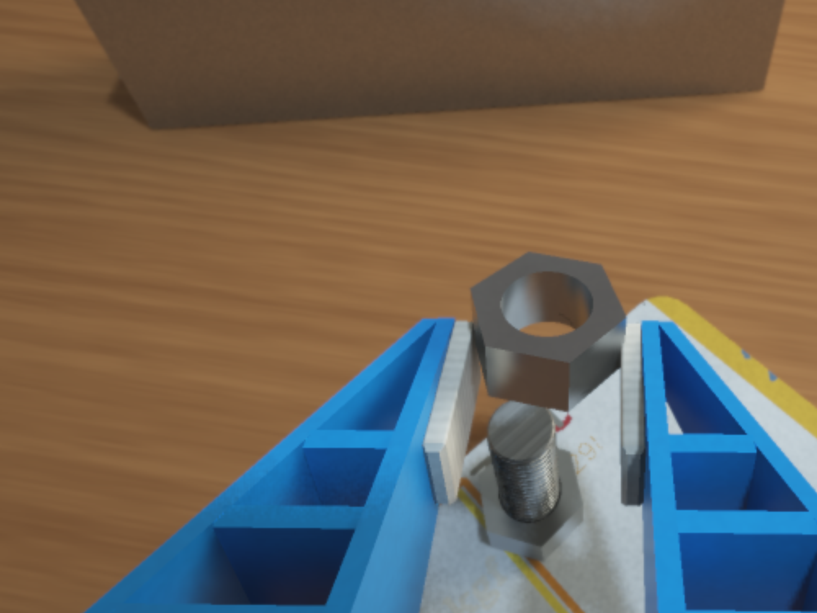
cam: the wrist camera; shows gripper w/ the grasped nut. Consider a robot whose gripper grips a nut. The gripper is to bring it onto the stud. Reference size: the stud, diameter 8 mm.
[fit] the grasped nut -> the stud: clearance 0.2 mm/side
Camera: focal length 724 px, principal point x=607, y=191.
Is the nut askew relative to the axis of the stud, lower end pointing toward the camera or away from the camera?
toward
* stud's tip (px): x=520, y=428
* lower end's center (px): x=547, y=353
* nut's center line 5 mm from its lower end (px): x=547, y=316
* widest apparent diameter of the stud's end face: 69 px
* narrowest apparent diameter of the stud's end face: 63 px
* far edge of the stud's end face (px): x=517, y=397
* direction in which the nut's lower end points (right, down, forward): [-0.05, 0.81, 0.58]
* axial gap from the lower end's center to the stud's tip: 16.9 mm
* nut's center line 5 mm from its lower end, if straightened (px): x=545, y=325
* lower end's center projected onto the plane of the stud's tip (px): x=552, y=427
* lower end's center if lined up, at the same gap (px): x=509, y=353
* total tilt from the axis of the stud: 13 deg
